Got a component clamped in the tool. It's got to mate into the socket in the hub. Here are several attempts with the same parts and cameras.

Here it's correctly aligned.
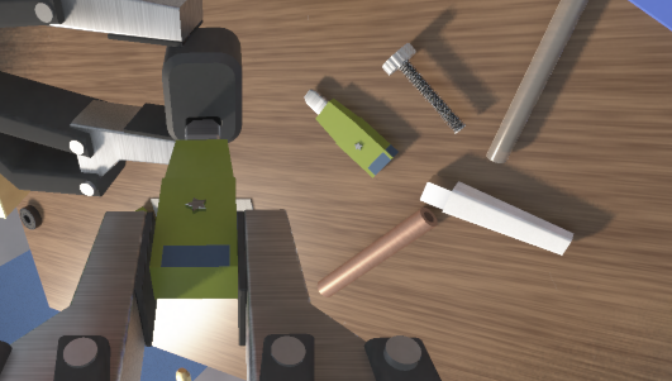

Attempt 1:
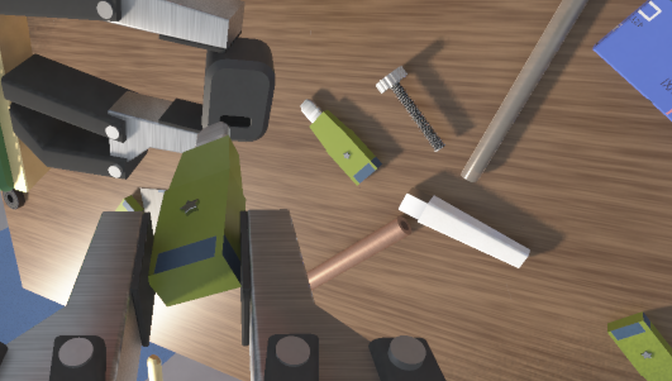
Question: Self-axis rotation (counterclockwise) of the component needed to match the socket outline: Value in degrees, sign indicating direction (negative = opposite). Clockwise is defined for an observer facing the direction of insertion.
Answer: -30
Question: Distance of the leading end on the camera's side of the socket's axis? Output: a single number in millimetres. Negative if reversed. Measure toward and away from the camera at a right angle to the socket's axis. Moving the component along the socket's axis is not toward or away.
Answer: 8.0
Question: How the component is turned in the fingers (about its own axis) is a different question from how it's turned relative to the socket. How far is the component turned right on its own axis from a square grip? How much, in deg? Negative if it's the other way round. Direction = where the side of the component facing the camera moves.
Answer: -24

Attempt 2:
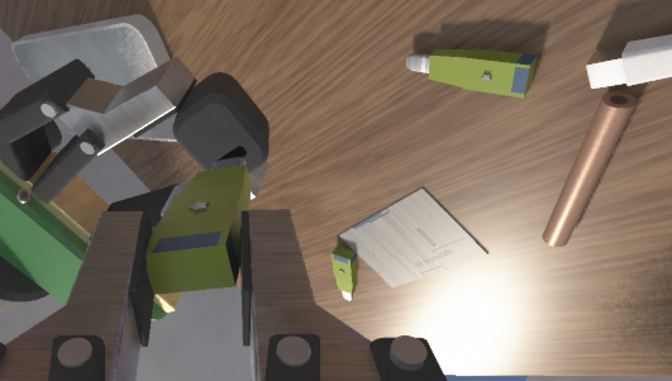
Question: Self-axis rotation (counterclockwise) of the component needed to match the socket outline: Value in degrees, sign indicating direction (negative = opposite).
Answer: 25
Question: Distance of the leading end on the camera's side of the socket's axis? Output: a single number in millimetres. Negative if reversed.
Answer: 1.9
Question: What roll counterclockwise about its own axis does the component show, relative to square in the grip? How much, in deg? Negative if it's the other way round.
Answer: 12

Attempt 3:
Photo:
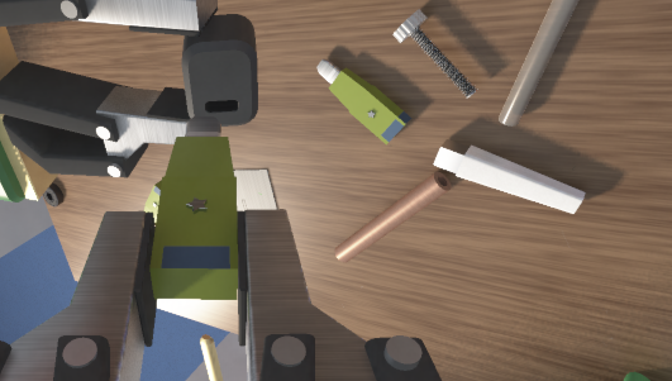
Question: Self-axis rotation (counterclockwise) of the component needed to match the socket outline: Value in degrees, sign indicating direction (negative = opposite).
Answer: 4
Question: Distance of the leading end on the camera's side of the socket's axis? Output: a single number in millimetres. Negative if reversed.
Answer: 3.0
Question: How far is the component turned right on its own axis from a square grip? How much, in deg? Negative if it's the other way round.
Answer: 1
